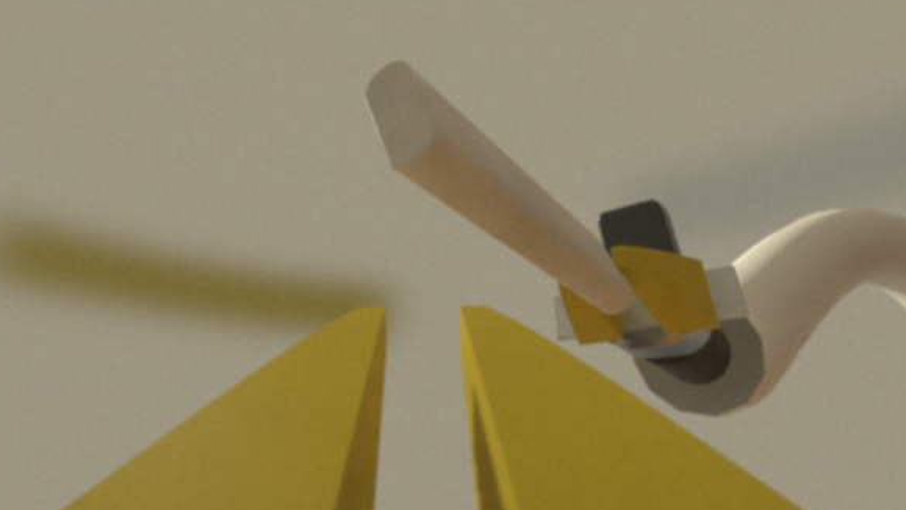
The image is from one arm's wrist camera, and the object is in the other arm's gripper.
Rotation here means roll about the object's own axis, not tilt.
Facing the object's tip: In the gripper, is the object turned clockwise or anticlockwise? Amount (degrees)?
23 degrees anticlockwise
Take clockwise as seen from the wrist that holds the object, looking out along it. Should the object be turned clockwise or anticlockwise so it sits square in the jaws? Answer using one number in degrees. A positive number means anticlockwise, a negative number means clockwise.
+23
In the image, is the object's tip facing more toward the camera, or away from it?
Toward
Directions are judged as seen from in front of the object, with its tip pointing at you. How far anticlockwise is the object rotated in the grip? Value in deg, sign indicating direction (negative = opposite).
+23
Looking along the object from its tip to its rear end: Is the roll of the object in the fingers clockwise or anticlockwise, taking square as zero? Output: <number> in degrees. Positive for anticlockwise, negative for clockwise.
+23
